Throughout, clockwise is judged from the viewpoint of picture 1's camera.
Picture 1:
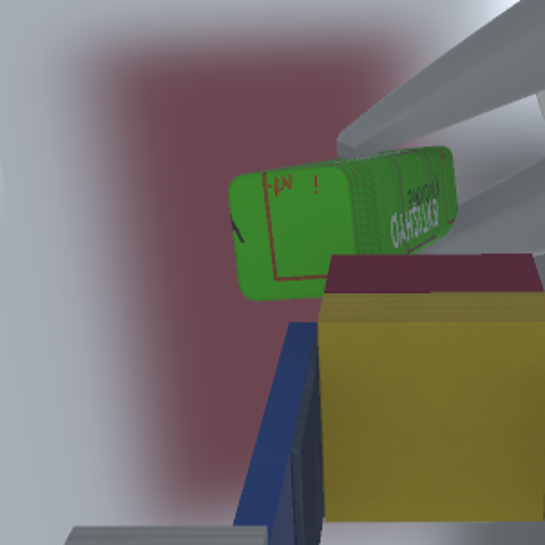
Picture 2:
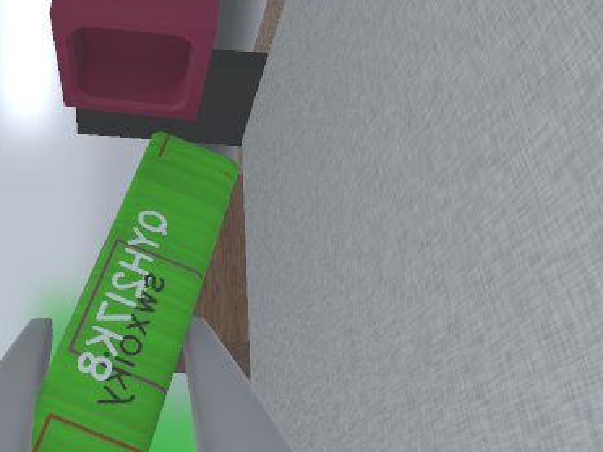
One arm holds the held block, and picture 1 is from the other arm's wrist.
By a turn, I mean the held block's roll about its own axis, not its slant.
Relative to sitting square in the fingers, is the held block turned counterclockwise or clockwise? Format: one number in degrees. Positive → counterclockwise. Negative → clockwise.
12

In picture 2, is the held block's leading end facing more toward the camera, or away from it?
Away

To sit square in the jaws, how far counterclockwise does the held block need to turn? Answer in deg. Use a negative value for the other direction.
-12
